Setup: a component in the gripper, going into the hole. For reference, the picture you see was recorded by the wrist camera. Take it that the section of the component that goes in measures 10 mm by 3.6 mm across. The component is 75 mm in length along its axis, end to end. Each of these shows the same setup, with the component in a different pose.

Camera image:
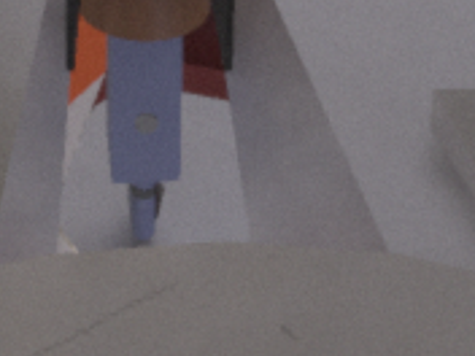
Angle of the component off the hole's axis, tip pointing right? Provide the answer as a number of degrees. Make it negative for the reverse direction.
6
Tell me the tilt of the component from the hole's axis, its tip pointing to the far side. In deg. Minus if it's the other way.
-2
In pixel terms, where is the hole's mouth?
(147, 199)
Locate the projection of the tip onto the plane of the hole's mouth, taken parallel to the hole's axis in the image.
(141, 223)
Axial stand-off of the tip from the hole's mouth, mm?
0.5 mm

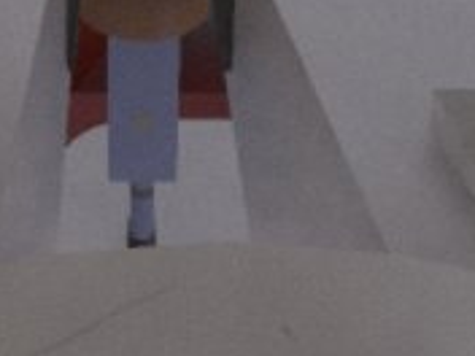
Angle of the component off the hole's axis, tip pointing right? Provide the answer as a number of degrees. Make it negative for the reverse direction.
0
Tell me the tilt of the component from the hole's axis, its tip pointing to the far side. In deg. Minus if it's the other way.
0
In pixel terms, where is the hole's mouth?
(141, 233)
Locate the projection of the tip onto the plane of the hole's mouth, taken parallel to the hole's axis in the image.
(141, 233)
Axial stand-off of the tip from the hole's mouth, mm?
2.3 mm

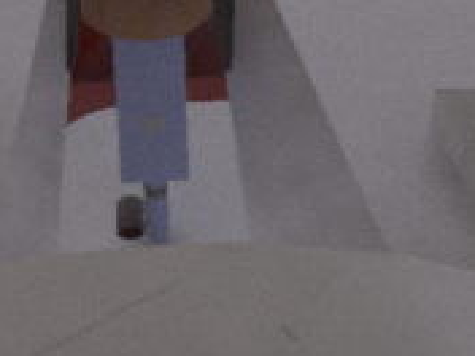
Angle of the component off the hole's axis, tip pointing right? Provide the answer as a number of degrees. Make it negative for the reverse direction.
0
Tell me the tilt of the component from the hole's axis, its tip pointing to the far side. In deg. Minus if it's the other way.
0
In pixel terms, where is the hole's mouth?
(130, 216)
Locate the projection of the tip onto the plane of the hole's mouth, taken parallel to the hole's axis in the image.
(157, 221)
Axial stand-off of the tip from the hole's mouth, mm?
0.1 mm

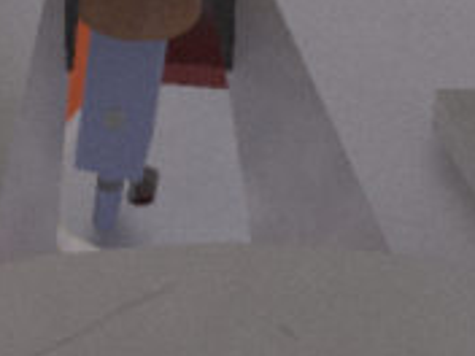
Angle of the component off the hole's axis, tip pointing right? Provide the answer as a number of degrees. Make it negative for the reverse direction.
-7
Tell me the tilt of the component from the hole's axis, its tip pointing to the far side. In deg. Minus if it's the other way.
2
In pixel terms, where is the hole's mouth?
(143, 185)
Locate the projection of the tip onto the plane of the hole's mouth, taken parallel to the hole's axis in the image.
(106, 214)
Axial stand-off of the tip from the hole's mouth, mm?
0.4 mm

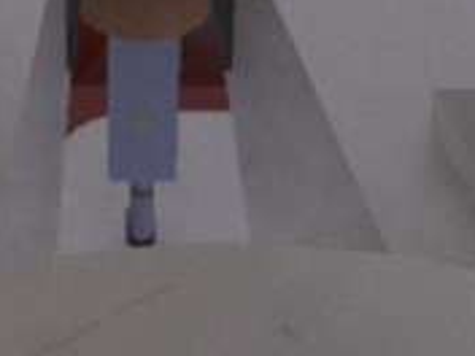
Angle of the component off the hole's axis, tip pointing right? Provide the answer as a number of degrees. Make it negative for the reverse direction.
0
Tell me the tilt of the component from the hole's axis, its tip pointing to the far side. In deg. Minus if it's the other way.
0
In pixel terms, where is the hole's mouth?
(140, 225)
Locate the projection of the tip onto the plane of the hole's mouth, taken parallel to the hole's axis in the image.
(141, 224)
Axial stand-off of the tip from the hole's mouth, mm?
0.5 mm

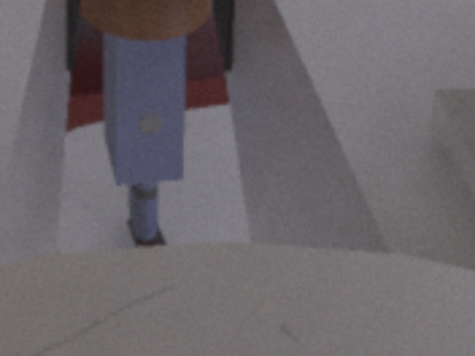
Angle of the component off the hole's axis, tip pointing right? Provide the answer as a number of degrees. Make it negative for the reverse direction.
0
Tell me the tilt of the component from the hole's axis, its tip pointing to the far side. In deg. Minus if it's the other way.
0
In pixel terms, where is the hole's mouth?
(147, 235)
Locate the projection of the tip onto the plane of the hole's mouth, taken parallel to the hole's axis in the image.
(142, 223)
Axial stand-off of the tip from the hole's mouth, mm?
0.2 mm

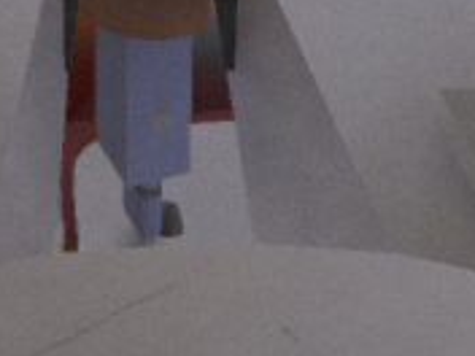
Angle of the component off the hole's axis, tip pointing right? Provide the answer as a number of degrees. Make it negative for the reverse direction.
-2
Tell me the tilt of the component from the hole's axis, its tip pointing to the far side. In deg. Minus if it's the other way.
7
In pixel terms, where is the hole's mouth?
(167, 218)
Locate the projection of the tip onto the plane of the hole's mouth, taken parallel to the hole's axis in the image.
(141, 231)
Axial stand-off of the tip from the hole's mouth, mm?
1.8 mm

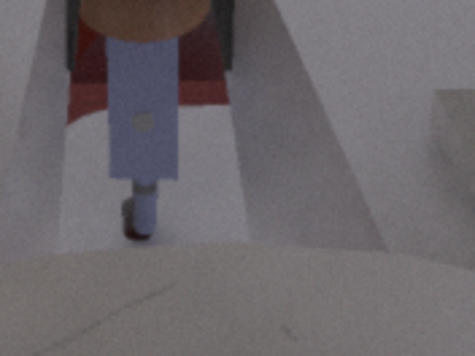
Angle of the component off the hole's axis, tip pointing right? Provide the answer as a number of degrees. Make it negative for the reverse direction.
1
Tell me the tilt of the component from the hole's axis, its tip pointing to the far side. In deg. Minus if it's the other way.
2
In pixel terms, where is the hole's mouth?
(136, 218)
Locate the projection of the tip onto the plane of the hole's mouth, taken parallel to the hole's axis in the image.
(145, 217)
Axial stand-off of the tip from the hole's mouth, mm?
0.3 mm
